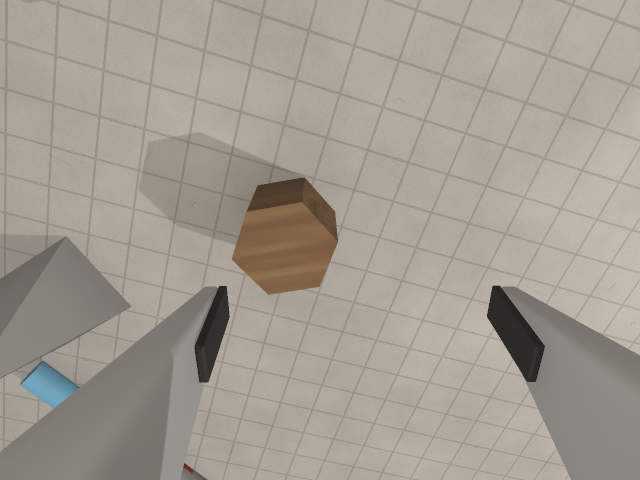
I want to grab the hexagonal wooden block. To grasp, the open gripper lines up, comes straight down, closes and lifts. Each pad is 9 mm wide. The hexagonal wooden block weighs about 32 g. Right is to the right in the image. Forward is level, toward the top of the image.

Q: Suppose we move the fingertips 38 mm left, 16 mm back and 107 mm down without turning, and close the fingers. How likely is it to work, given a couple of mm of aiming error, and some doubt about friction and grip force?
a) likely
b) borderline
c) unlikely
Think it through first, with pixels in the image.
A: Open fingertips: (195, 211) and (328, 211)
Their height above the table: 6 mm
Way in: a finger hits the hexagonal wooden block at (330, 245).
Answer: c

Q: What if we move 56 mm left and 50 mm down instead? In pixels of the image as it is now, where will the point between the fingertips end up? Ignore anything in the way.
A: (188, 225)

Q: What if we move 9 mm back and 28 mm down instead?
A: (350, 276)
